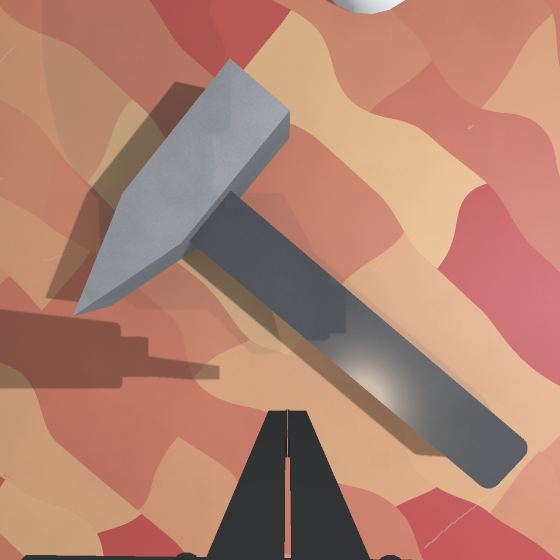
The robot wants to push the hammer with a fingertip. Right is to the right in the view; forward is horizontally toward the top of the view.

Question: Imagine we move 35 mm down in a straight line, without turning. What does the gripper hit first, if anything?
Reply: Nothing
